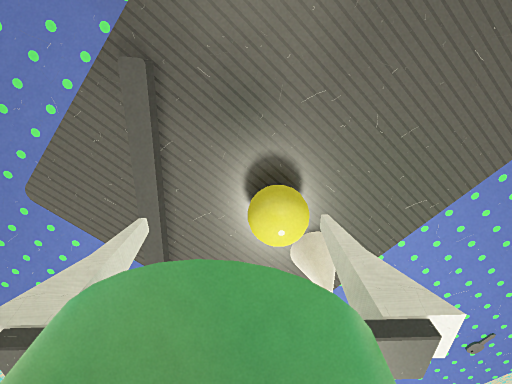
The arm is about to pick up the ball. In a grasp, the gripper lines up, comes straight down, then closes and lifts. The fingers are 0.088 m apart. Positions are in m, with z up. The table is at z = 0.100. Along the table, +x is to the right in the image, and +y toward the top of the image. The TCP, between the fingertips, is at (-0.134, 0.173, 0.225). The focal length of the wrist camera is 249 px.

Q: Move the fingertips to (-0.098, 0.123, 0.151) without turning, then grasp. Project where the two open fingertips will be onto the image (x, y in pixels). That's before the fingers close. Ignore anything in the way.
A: (232, 226) and (333, 224)

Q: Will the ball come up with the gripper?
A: No.

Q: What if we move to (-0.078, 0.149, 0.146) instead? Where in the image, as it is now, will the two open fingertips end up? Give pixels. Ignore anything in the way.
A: (254, 196) and (359, 194)

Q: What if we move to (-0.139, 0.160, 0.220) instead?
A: (147, 240) and (307, 236)

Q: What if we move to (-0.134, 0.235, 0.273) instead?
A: (18, 109) and (402, 103)
